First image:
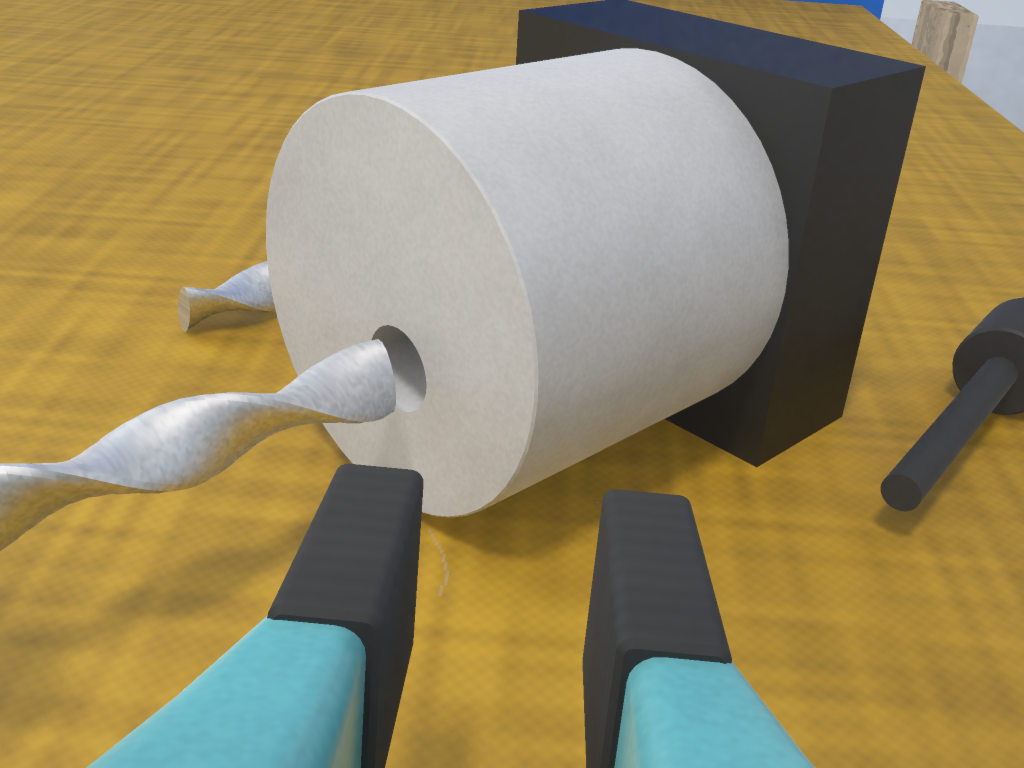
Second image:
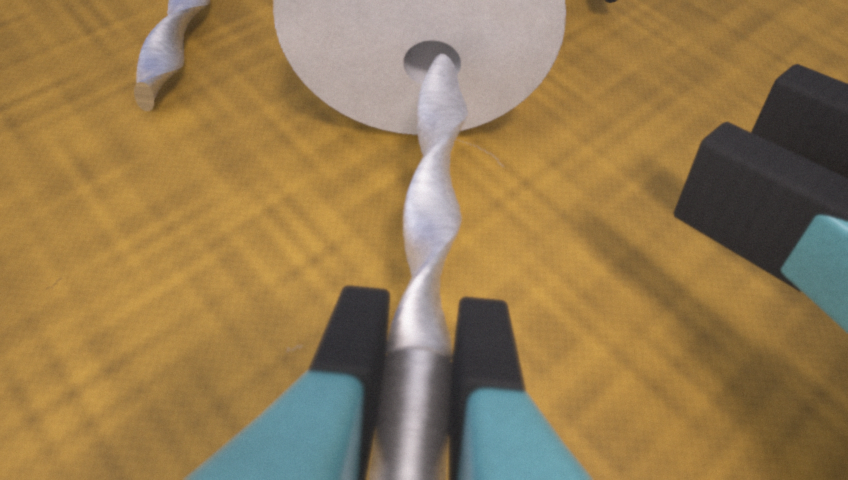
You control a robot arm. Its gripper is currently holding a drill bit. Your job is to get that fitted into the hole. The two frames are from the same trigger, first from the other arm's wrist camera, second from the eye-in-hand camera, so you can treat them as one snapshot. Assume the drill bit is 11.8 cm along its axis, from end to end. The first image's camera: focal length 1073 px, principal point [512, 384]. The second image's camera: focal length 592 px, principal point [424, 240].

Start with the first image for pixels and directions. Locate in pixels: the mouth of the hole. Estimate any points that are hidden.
[397, 368]
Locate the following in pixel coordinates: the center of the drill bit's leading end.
[384, 376]
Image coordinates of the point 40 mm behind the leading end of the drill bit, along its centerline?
[95, 473]
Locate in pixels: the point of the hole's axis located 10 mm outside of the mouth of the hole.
[339, 390]
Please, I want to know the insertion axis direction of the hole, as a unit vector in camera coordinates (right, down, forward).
[0.72, -0.30, 0.62]
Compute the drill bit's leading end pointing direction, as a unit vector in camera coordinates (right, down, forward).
[0.76, -0.28, 0.59]
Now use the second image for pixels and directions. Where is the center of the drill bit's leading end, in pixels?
[445, 73]
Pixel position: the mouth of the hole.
[432, 64]
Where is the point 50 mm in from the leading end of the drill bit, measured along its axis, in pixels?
[426, 275]
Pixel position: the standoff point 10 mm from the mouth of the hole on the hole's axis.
[430, 96]
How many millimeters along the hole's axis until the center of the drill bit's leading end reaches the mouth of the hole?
4.6 mm
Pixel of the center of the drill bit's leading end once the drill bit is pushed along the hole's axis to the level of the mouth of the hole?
[446, 59]
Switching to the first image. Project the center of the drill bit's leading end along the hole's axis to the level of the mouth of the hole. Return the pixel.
[411, 366]
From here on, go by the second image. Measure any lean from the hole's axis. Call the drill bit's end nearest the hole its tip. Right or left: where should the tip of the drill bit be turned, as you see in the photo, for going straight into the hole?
left
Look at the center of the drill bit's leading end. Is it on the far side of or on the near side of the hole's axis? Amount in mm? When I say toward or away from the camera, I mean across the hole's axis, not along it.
near side, 1.5 mm
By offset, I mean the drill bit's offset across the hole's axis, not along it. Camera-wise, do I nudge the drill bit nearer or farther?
farther
